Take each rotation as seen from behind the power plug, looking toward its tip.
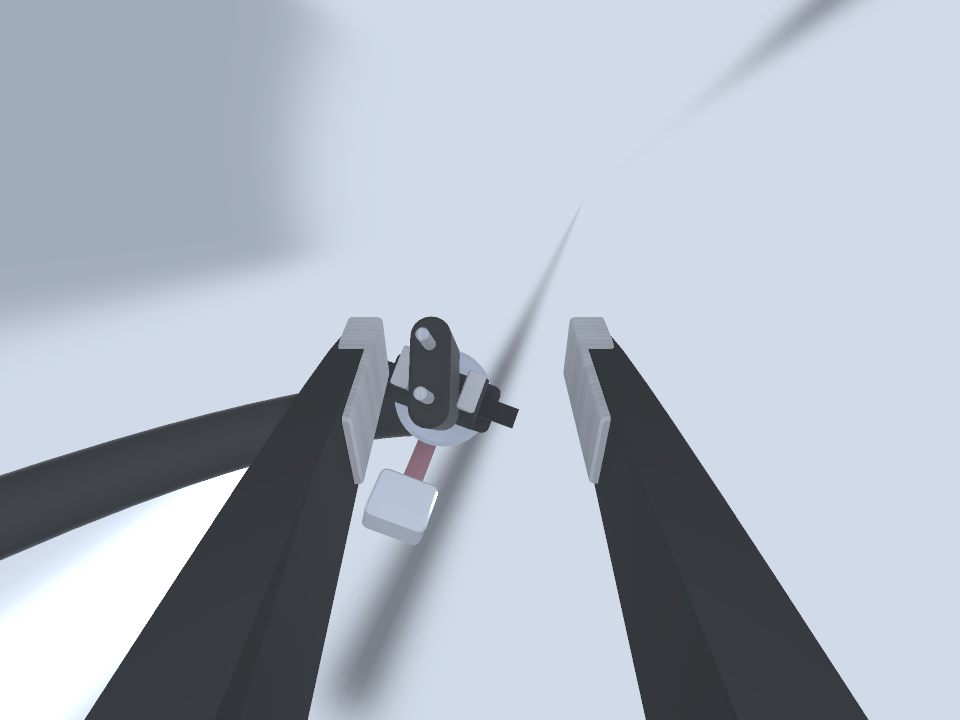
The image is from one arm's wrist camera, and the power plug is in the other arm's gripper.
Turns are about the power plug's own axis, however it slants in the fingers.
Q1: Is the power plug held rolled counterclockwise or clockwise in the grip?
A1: Clockwise
